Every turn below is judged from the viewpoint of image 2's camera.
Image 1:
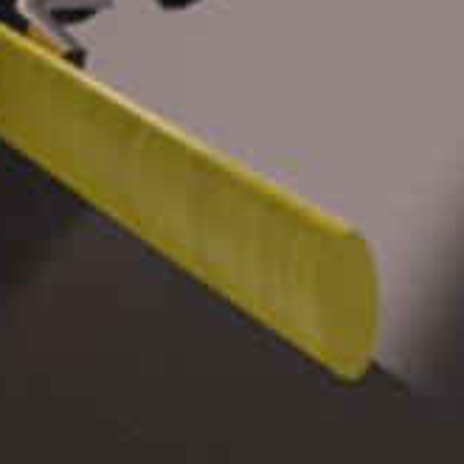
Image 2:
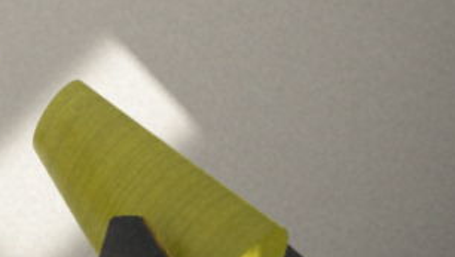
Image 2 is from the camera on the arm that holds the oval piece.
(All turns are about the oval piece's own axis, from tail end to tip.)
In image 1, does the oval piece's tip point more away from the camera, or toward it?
Toward

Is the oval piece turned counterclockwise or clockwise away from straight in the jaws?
Clockwise

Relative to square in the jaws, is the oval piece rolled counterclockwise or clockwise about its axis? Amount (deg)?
25 degrees clockwise
